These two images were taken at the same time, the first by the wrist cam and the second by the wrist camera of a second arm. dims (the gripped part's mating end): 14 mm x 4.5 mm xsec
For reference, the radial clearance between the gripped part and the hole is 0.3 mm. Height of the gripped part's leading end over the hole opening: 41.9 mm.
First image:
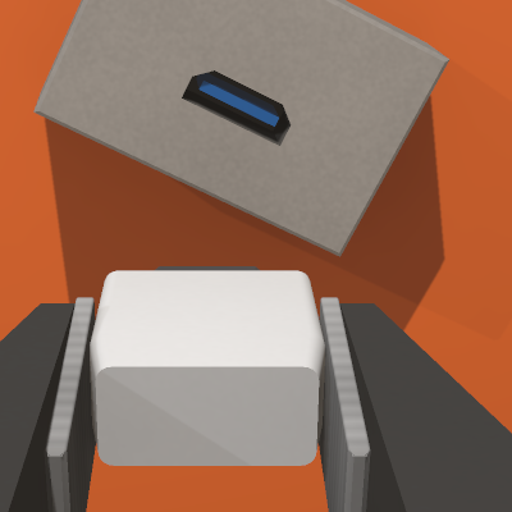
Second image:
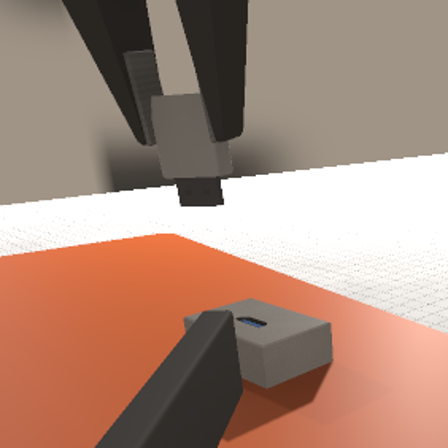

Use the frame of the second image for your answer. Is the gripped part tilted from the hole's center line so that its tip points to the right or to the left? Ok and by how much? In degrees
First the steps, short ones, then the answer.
Tip at (204, 205)
30 mm back along its center line: (185, 102)
If it were straight, that would be at (190, 102)
The difference has a component of 4.6 px to the left
At about 3.54 px/mm, that's 4.6 / 3.54 = 1.3 mm
Its back end leans asin(1.3 / 30) = 2° that way, so its tip points to the right
Answer: right, 2 degrees
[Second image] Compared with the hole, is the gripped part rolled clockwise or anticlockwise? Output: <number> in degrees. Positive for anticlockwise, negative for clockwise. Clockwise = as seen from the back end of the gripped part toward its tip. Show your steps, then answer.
Across its tip, its midline runs from (184, 205) to (224, 205)
Matched to the hole, that would run from (191, 204) to (216, 206)
So it's rolled about 26° anticlockwise
Answer: +26
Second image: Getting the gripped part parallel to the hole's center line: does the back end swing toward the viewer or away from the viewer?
toward
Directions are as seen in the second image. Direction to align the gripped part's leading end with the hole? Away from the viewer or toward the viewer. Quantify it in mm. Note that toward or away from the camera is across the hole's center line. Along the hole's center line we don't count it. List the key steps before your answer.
The second image: tip at (204, 205), hole at (252, 321)
The first image: tip at (207, 286), hole at (239, 105)
Let g be the gap along the axis, d the offset away from the second image's camera, and s the offset to the right in the second image
s ≈ -10.8 mm
In the second image it looks 37.7 mm out along the axis: 0.95 g + 0.32 d + 0.01 s = 37.7
In the first image it looks 15.8 mm out along the axis: 0.21 g - 0.97 d - 0.15 s = 15.8
Solving: g = 41.7 mm, d = -5.6 mm
Answer: away, 5.6 mm
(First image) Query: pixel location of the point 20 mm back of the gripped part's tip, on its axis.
(207, 359)
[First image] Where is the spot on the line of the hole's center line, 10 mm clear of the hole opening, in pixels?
(246, 121)
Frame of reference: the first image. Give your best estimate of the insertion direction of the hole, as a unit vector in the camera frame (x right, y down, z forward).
[-0.05, -0.39, 0.92]
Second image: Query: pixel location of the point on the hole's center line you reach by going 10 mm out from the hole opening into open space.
(249, 294)
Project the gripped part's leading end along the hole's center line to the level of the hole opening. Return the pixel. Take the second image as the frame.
(220, 330)
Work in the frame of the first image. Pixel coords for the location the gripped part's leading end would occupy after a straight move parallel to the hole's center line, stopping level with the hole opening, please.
(190, 183)
